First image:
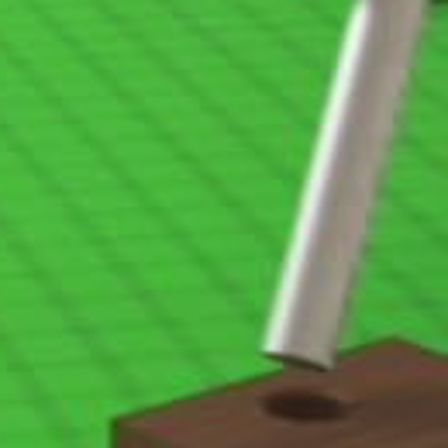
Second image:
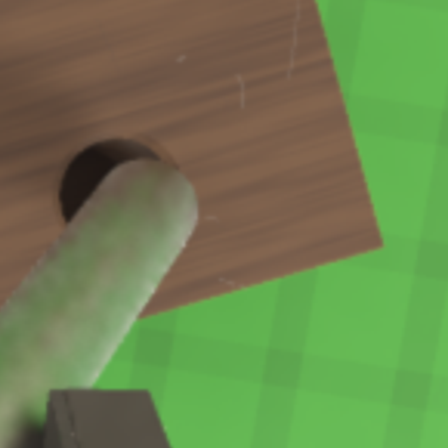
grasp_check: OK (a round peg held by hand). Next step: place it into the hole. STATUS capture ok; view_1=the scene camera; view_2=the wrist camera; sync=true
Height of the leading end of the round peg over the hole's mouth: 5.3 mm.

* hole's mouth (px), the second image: [118, 195]

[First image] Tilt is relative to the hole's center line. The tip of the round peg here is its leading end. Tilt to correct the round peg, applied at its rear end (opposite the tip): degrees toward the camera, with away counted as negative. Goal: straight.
30°

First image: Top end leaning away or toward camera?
away
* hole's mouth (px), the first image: [308, 404]
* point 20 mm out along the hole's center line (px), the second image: [172, 184]
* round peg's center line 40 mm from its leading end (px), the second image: [21, 380]
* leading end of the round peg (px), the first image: [295, 361]
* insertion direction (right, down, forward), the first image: [0.06, 0.94, 0.35]
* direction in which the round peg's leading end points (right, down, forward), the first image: [-0.28, 0.96, -0.09]
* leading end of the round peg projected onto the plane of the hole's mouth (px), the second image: [133, 210]

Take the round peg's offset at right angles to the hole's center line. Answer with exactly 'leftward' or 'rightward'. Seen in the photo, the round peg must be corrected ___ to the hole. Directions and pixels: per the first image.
rightward

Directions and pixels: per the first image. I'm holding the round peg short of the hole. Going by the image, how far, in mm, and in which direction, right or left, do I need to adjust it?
1.8 mm, right
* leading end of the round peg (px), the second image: [146, 207]
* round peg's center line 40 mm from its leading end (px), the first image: [378, 46]
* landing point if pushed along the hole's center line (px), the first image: [293, 402]
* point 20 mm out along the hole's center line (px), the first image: [315, 247]

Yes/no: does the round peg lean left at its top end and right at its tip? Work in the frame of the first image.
no

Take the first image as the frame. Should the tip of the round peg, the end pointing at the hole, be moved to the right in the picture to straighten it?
Yes

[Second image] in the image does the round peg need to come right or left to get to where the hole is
left

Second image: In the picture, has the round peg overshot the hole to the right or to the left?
It has overshot to the right.
